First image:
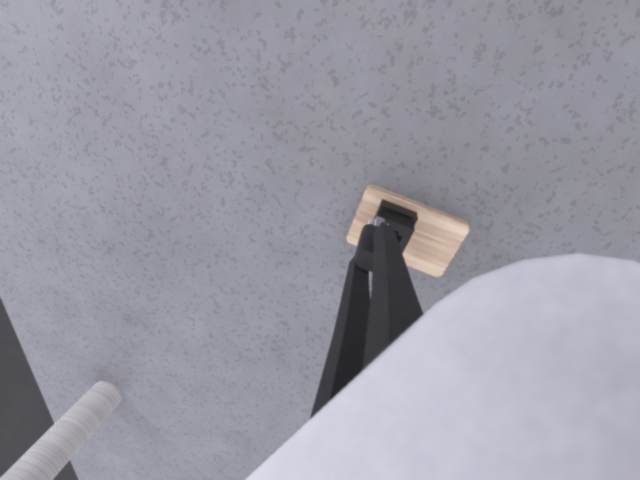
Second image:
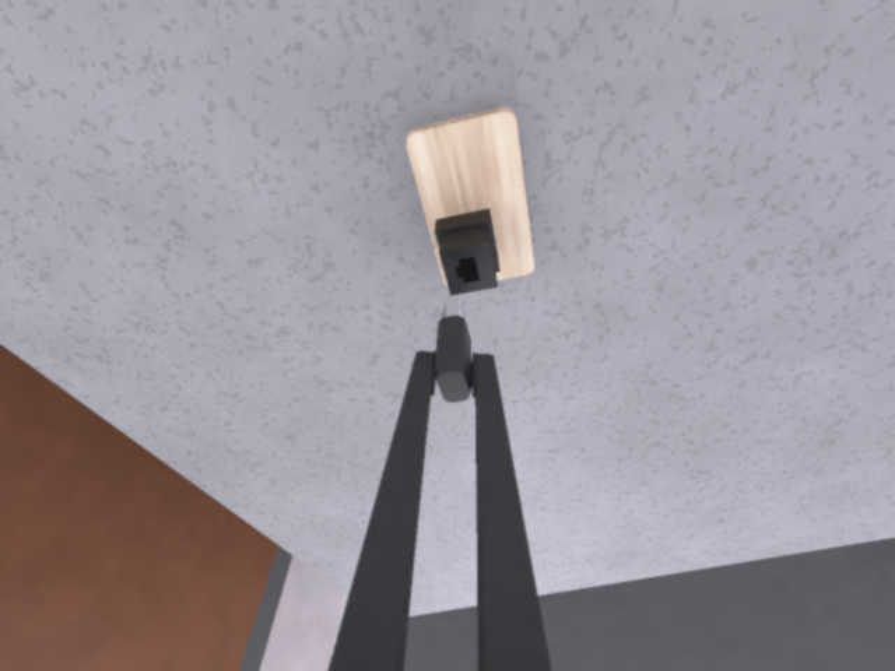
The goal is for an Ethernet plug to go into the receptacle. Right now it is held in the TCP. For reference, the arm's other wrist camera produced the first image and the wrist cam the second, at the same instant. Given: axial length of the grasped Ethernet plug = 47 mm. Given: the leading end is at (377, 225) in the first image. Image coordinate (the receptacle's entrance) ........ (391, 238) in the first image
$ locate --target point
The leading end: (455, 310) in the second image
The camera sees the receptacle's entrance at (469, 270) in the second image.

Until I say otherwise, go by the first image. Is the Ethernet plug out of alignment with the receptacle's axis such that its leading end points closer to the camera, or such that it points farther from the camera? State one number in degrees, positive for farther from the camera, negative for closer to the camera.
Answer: 0

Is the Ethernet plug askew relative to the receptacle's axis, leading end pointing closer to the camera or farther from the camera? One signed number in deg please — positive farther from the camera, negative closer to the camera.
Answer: 0

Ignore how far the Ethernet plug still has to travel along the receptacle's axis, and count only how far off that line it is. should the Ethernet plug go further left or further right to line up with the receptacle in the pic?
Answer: further right

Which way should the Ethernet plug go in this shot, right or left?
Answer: It should go right.

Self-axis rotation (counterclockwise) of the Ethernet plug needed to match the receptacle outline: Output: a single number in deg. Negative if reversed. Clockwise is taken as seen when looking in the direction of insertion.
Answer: -2
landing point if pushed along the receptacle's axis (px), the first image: (378, 219)
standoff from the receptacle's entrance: 1.0 cm
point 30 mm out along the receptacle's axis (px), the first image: (389, 260)
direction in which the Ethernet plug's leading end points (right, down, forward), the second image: [0.01, -0.63, 0.78]
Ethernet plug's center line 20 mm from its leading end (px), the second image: (454, 339)
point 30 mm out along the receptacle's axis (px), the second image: (470, 310)
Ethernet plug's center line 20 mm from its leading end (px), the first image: (375, 239)
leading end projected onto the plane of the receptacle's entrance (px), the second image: (455, 297)

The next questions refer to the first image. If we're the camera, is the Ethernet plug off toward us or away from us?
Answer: toward us

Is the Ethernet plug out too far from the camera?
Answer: No
